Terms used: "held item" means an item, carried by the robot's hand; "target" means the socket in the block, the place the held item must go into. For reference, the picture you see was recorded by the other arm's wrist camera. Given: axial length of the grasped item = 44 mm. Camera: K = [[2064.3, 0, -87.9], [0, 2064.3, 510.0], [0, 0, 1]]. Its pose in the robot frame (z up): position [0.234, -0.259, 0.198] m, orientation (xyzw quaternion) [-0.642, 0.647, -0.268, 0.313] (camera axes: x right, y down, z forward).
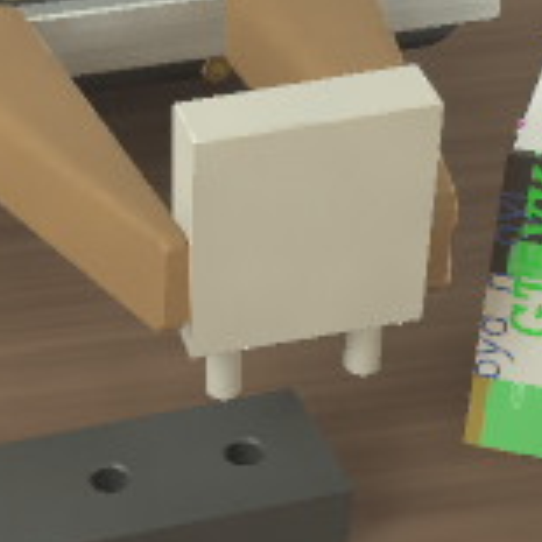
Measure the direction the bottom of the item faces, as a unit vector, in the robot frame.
[0.02, -0.02, -1.00]
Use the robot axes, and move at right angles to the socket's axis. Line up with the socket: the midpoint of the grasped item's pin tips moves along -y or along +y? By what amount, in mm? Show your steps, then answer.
Move right ≈ -15.1 mm, along [-0.13, -0.99, 0.00]
Move to the far side ≈ -6.5 mm, along [0.99, -0.13, 0.00]
y: -15.1 × -0.99 + -6.5 × -0.13 = 15.8 mm
Final answer: +y, 15.8 mm
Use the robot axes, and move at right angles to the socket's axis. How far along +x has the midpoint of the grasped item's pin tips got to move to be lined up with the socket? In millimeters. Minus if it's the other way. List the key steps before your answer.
Move right ≈ -15.1 mm, along [-0.13, -0.99, 0.00]
Move to the far side ≈ -6.5 mm, along [0.99, -0.13, 0.00]
x: -15.1 × -0.13 + -6.5 × 0.99 = -4.5 mm
Final answer: -4.5
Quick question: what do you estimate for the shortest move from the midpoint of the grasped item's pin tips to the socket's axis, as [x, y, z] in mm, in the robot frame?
[-4.5, 15.8, 0.0]
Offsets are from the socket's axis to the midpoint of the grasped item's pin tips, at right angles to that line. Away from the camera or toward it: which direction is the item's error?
Away from the camera.
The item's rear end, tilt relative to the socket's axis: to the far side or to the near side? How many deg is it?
near side, 1°
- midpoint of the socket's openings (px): (177,464)
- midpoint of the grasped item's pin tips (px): (292,379)
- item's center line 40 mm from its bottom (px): (306,128)
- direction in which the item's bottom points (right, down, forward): [0.08, 0.73, 0.67]
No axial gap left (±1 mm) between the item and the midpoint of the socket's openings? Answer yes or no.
no
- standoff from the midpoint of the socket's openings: 10.6 mm
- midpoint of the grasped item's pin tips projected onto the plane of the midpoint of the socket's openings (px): (288,439)
